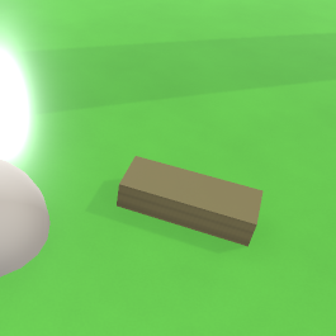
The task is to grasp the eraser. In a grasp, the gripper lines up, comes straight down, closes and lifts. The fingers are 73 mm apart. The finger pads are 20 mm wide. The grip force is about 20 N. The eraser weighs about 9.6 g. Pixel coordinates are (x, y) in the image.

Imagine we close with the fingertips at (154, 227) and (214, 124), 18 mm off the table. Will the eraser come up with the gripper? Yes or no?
No
